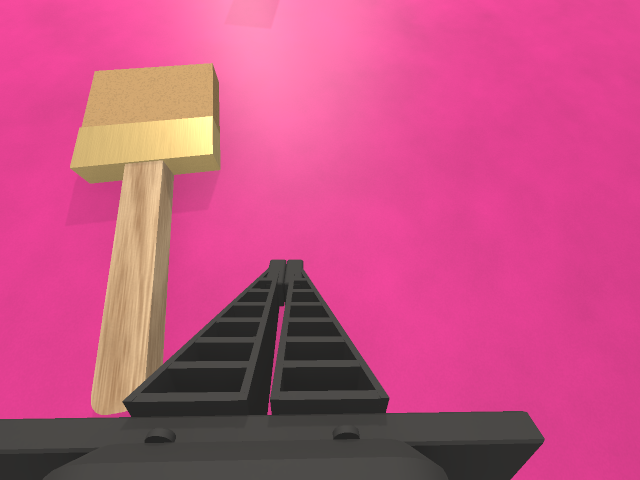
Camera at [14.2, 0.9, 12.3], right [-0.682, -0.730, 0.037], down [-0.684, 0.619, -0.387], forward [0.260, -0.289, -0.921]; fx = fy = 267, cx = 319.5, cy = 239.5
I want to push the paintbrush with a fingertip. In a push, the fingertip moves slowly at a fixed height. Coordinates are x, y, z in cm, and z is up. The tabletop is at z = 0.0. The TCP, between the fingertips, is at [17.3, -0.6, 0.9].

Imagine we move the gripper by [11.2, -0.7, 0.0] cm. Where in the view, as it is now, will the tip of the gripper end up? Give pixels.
[165, 119]

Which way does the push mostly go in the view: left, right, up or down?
up

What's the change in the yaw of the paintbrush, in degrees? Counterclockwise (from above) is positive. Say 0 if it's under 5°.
16

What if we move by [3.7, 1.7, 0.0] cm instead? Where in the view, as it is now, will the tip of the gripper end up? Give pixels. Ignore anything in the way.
[207, 237]
